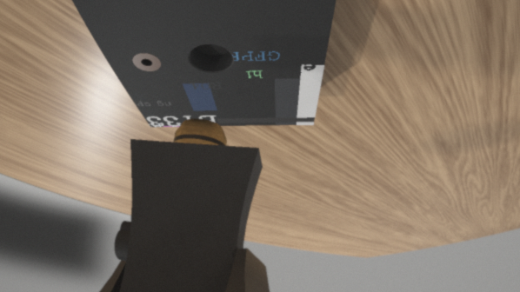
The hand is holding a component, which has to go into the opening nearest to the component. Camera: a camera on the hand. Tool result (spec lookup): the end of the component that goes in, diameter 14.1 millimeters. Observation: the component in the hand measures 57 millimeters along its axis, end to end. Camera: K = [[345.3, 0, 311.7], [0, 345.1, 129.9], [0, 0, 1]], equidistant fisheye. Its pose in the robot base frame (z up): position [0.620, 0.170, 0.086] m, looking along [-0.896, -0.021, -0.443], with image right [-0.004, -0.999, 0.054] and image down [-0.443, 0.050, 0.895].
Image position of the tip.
(202, 127)

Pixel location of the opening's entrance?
(210, 59)

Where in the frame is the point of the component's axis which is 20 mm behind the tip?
(192, 200)

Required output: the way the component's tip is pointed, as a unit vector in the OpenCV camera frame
[0.03, -0.92, 0.39]

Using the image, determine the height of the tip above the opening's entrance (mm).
28

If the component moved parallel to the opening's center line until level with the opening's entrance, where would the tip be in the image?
(212, 46)

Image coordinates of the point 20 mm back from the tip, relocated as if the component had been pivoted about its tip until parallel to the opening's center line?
(197, 199)

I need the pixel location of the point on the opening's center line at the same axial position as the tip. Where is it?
(201, 137)

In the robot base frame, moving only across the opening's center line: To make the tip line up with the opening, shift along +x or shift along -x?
-x

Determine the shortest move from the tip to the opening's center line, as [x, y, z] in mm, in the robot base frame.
[-6.3, 2.1, 0.0]

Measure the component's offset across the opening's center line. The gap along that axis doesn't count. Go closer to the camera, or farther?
Farther.

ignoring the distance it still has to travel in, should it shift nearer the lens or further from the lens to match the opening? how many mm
further from the lens, 7 mm

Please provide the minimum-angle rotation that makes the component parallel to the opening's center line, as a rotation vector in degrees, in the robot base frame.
[5, 3, 0]

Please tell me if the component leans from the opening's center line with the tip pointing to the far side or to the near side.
near side

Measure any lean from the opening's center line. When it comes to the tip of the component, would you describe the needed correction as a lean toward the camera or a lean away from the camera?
Away
